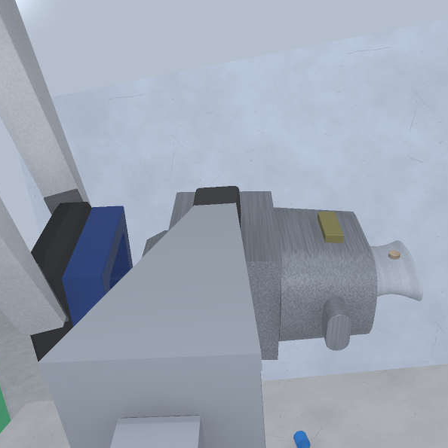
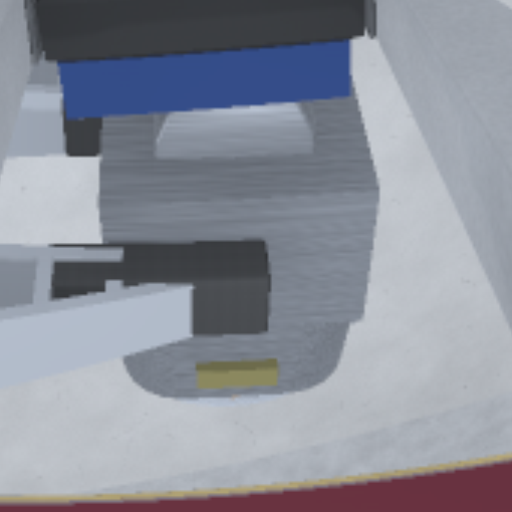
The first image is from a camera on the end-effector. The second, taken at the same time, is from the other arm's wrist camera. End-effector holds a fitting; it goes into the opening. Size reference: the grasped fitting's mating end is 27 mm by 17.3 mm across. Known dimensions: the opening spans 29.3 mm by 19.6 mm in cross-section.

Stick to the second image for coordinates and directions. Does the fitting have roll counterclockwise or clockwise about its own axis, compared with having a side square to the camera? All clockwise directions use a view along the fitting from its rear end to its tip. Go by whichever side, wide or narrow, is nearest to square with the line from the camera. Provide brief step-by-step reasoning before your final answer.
Across its tip, its midline runs from (170, 81) to (294, 75)
Square to the camera, that would run from (170, 78) to (295, 78)
So it's rolled about 4° clockwise
Answer: clockwise
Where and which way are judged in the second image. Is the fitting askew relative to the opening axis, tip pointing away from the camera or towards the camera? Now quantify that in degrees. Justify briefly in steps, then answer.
Tip at (232, 78)
50 mm back along its center line: (232, 274)
If it were straight, that would be at (244, 277)
The difference has a component of 3.1 px away from the camera
At about 3.75 px/mm, that's 3.1 / 3.75 = 0.8 mm
Its rear end leans asin(0.8 / 50) = 1° that way, so its tip points towards the camera
Answer: 1° towards
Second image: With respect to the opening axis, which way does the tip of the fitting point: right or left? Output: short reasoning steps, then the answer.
Tip at (232, 78)
50 mm back along its center line: (232, 274)
If it were straight, that would be at (244, 277)
The difference has a component of 12.1 px left
At about 5.13 px/mm, that's 12.1 / 5.13 = 2.4 mm
Its rear end leans asin(2.4 / 50) = 3° that way, so its tip points right
Answer: right
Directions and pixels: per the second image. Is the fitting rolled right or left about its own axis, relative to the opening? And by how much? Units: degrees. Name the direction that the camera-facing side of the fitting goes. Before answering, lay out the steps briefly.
Across its tip, its midline runs from (170, 81) to (294, 75)
Matched to the opening, that would run from (170, 81) to (294, 75)
So it's rolled about 0°
Answer: 0°
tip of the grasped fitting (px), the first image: (144, 271)
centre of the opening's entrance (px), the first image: (121, 280)
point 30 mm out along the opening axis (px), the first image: (212, 275)
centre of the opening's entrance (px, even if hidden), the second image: (204, 46)
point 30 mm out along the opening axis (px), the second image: (214, 180)
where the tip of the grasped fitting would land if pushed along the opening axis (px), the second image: (230, 44)
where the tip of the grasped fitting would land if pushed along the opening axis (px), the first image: (123, 272)
